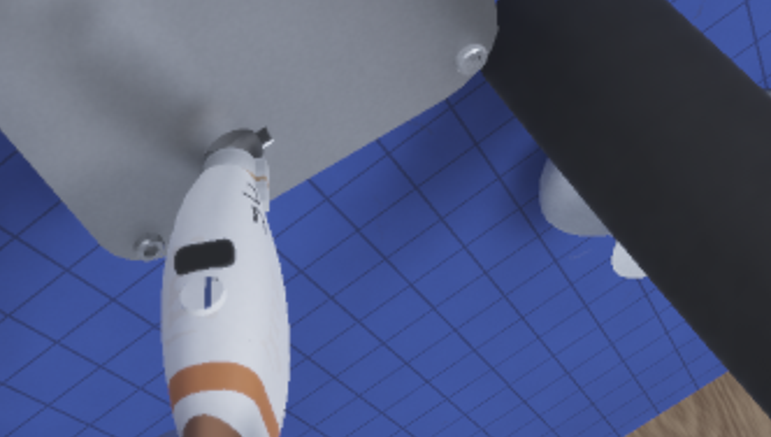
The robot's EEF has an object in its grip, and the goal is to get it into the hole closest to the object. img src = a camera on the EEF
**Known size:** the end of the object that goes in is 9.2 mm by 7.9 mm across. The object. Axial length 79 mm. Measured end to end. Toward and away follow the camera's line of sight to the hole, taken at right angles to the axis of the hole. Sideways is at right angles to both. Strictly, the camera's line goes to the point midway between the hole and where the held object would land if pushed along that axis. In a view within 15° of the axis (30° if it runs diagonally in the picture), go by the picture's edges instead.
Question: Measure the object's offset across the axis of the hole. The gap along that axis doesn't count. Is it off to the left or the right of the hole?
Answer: left

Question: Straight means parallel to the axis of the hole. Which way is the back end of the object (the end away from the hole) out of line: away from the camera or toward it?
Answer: Toward it

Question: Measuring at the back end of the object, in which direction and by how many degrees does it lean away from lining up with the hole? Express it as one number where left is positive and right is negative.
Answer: +18.9°

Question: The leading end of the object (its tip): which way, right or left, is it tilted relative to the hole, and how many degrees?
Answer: Right, 18.9°

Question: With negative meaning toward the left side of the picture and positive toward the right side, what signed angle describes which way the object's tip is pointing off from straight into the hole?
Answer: +18.9°

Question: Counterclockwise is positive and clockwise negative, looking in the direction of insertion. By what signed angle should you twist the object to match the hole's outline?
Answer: +8.2°

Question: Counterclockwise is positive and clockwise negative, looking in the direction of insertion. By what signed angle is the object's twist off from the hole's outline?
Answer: -8.2°

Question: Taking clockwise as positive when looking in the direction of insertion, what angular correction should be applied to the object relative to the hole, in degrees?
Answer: -8.2°
